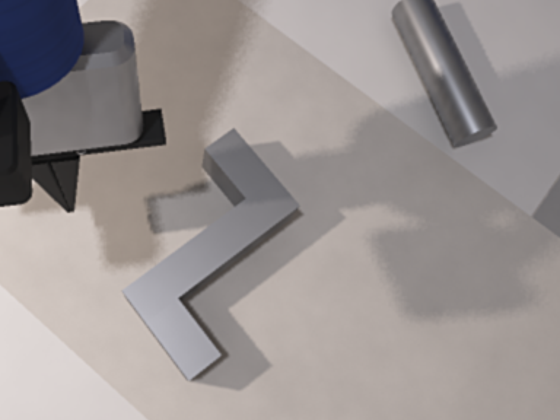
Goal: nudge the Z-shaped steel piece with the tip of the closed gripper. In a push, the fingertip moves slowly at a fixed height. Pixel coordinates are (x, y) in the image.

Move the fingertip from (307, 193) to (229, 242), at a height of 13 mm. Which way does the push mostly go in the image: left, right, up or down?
left

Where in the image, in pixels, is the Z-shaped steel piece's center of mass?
(210, 253)

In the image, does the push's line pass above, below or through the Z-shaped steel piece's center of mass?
Through it

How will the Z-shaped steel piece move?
It slides along with almost no turn.
